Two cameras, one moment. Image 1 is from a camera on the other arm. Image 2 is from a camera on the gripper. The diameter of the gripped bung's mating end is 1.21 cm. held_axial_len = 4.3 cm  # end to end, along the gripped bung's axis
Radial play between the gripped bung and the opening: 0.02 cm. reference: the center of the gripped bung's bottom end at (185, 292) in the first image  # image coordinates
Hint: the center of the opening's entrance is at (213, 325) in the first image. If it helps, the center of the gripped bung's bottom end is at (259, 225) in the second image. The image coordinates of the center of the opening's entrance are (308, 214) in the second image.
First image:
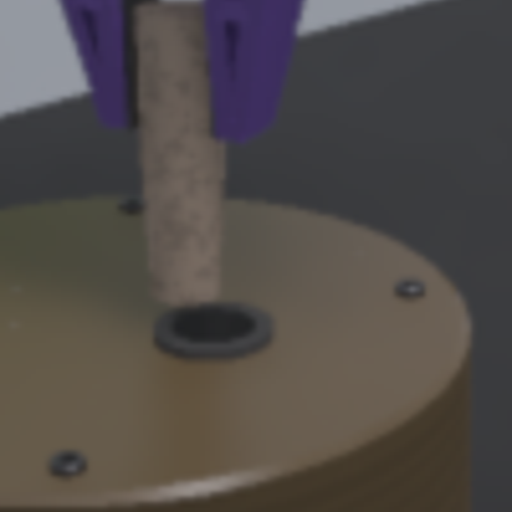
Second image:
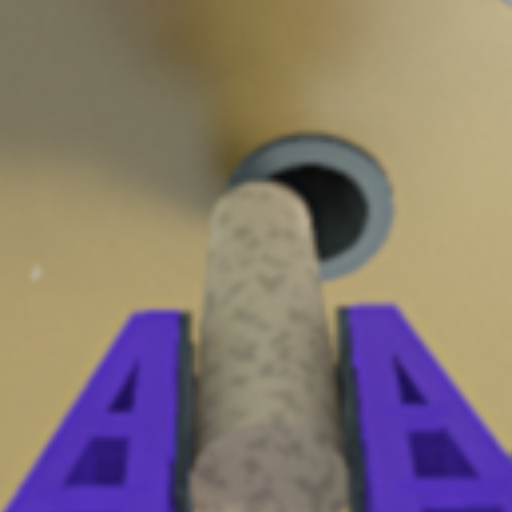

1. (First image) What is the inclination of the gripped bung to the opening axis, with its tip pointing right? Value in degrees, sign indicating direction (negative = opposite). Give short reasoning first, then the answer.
Tip at (185, 292)
30 mm back along its center line: (182, 94)
If it were straight, that would be at (175, 98)
The difference has a component of 6.9 px right
At about 7.01 px/mm, that's 6.9 / 7.01 = 1.0 mm
Its back end leans asin(1.0 / 30) = 2° that way, so its tip points left
Answer: -2
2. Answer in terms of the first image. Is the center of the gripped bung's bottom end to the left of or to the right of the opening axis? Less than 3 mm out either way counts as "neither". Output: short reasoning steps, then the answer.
Tip at (185, 292), opening at (213, 325)
Gap along the axis ≈ 3.9 mm
Pushed straight in, it lands at (186, 317)
Its miss has a component of 26.4 px left
Scale that way ≈ 6.82 px/mm
Offset = 26.4 / 6.82 = 3.9 mm
Answer: left
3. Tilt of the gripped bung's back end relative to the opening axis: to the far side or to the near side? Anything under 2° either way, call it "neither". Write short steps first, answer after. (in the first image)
If it were straight, the gripped bung would be seen about 67° from end-on
It's seen about 70° from end-on
Its back end leans 70 - 67 = 3° to the far side, so its tip points to the near side
Answer: far side
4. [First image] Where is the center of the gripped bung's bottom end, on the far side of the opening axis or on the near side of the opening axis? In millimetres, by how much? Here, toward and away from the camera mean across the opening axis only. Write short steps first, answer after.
The first image: tip at (185, 292), opening at (213, 325)
The second image: tip at (259, 225), opening at (308, 214)
Let g be the gap along the axis, d the offset away from the first image's camera, and s the offset to the right in the first image
s ≈ -3.9 mm
In the first image it looks 5.0 mm out along the axis: 0.91 g + 0.41 d = 5.0
In the second image it looks 0.8 mm out along the axis: 0.54 g - 0.76 d - 0.36 s = 0.8
Solving: g = 3.9 mm, d = 3.6 mm
Answer: far side, 3.6 mm
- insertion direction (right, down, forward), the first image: [0.04, 0.95, 0.30]
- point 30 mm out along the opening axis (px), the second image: (322, 397)
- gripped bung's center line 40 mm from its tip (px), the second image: (268, 468)
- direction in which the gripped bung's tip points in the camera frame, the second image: [0.04, -0.47, 0.88]
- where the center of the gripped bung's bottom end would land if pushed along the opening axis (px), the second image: (259, 205)
